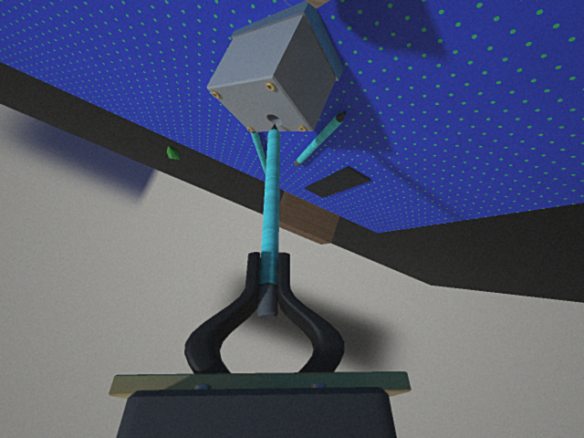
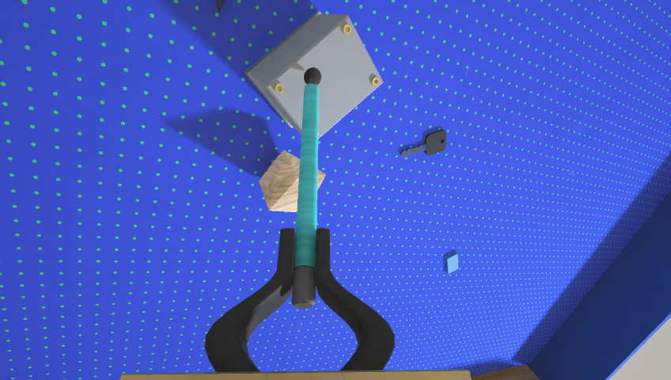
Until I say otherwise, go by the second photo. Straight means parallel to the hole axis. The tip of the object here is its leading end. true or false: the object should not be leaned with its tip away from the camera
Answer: true
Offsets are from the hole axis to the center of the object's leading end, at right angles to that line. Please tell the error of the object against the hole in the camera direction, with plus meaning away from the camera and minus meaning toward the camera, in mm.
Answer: -2 mm
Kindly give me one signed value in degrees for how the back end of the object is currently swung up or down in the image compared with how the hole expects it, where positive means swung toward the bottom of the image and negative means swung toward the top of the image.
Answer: +32°
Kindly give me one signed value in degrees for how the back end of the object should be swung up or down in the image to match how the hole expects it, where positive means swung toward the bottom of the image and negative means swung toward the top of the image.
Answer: -32°
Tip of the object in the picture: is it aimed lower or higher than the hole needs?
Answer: higher
